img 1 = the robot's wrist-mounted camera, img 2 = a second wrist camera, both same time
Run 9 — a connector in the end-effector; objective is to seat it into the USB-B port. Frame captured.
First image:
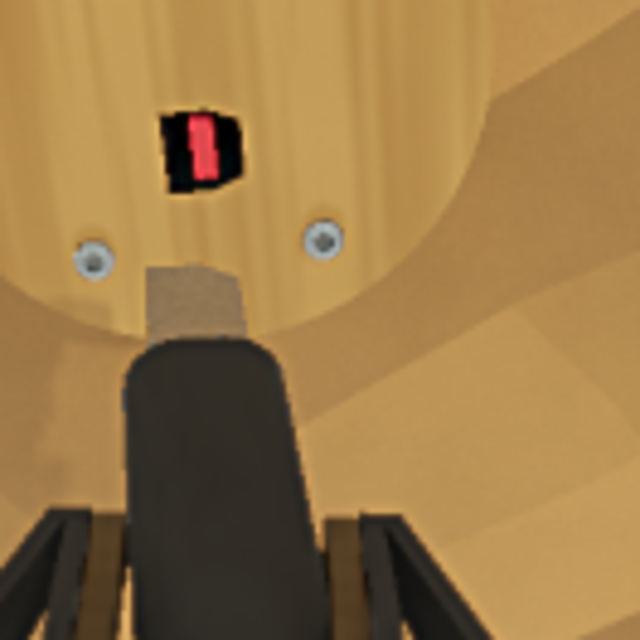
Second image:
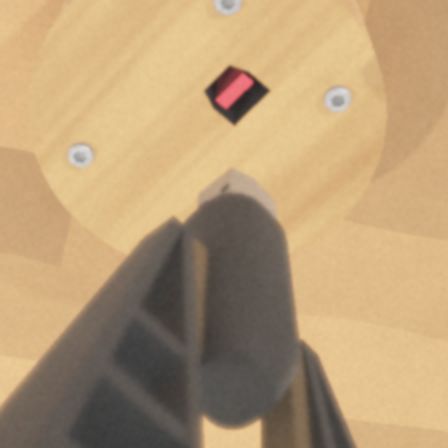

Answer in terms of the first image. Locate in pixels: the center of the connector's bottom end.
(191, 306)

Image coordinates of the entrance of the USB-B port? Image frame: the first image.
(203, 151)

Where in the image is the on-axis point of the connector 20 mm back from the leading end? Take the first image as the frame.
(211, 466)

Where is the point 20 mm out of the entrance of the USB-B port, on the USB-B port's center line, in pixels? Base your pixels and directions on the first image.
(198, 237)

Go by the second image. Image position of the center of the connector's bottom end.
(233, 199)

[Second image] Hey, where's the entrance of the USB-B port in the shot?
(234, 93)

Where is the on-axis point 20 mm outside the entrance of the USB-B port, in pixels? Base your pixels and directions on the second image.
(233, 151)

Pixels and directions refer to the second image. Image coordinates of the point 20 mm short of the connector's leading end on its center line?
(232, 272)

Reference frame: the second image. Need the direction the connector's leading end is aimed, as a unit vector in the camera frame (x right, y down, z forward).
[0.03, -0.37, 0.93]

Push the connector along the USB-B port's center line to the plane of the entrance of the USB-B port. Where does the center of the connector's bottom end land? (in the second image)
(235, 94)

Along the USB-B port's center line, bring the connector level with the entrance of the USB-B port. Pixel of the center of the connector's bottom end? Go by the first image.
(201, 151)

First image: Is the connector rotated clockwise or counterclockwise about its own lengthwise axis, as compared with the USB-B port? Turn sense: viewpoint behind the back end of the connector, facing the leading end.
Clockwise

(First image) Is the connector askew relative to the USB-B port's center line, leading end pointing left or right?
Left

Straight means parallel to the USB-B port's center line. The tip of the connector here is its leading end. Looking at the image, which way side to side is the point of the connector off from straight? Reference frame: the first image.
Left

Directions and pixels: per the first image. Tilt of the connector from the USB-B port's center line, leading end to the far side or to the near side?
Near side

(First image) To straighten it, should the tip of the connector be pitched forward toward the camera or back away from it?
The tip should be pitched back away from the camera.

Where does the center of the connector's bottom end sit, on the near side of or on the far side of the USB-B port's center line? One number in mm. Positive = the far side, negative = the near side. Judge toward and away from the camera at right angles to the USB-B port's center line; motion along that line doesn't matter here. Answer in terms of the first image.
0.0
